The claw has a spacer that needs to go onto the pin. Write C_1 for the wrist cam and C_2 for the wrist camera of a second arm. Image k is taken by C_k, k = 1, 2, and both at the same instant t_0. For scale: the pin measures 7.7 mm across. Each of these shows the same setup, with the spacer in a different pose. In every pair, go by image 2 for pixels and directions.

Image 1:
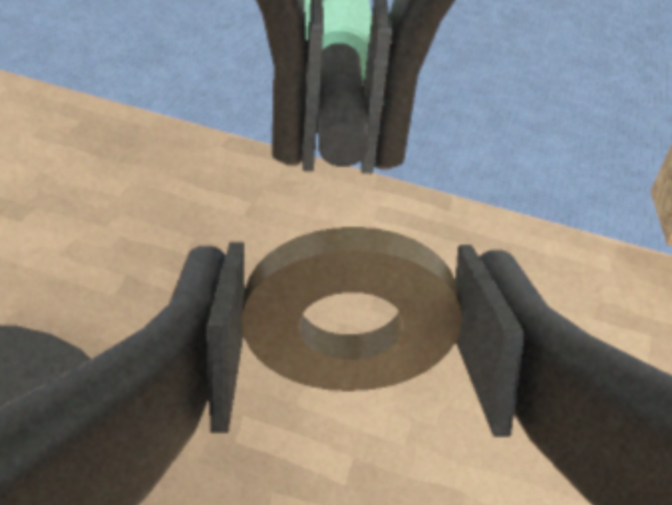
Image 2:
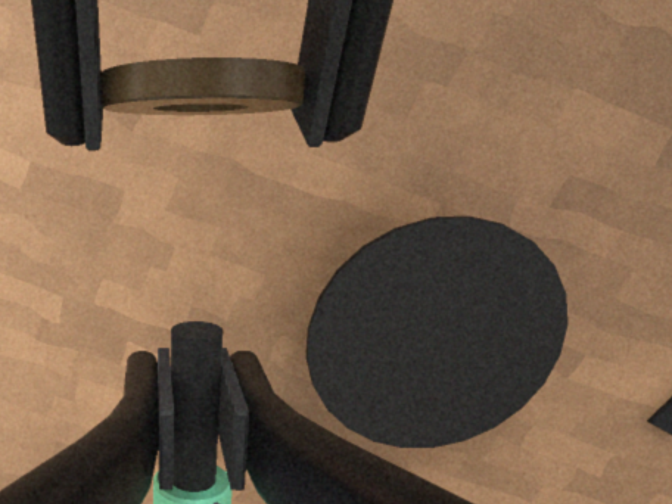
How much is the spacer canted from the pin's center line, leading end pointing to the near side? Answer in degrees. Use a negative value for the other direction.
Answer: +6
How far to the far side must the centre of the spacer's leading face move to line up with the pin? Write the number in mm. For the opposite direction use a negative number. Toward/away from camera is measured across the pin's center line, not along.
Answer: -3.4
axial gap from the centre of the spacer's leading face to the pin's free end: 30.1 mm

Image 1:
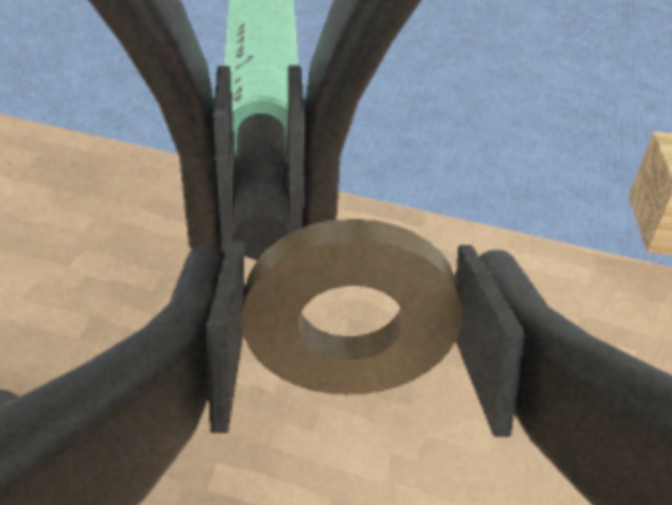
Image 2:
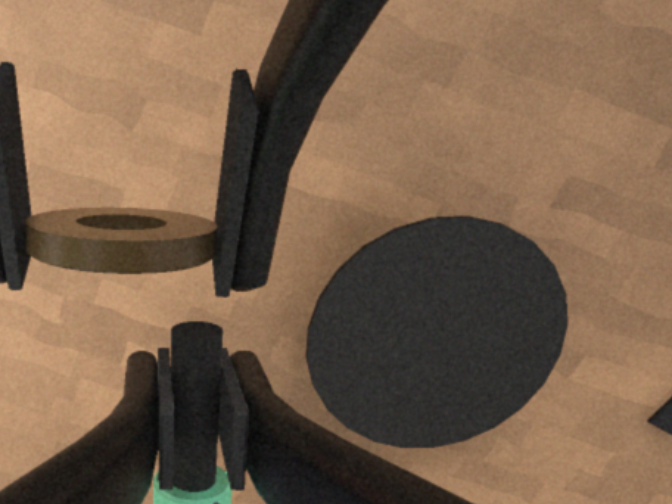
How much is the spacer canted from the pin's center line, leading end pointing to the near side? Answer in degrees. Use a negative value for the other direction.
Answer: +1
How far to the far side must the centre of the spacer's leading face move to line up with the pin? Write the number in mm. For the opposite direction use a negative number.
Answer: -0.4
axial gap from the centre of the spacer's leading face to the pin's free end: 11.7 mm

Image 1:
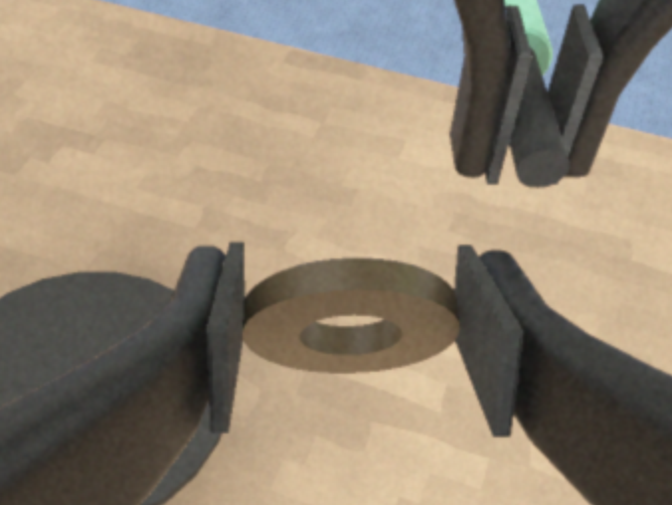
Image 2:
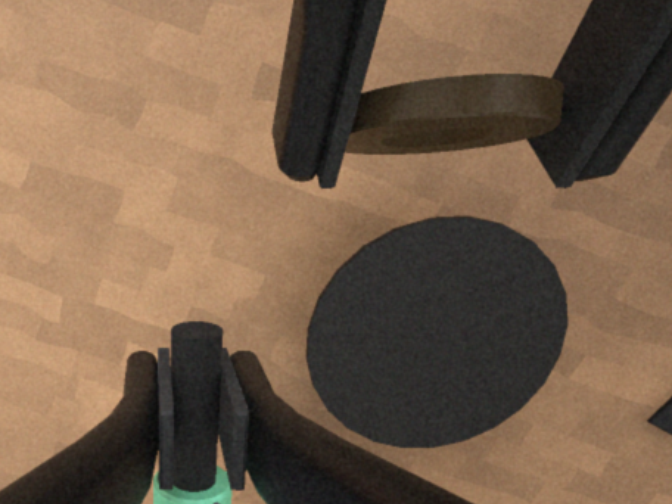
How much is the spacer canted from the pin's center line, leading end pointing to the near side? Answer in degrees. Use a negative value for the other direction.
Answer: +13
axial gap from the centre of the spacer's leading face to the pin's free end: 26.3 mm

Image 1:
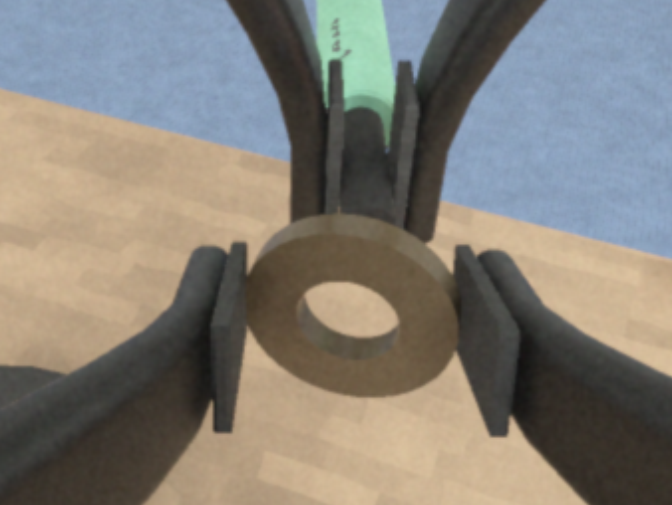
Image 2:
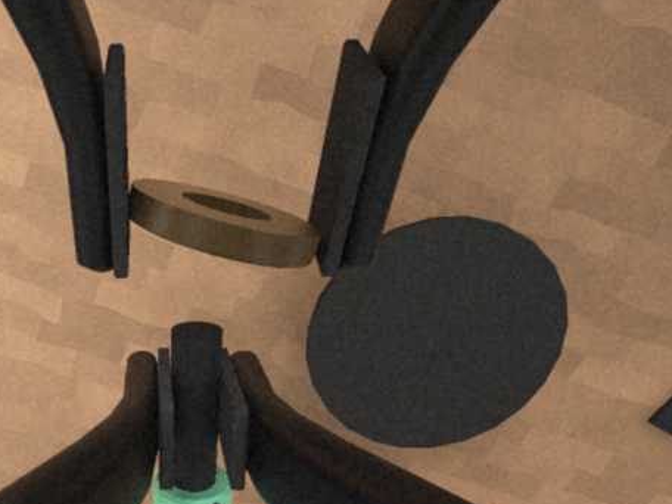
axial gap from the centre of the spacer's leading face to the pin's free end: 14.0 mm
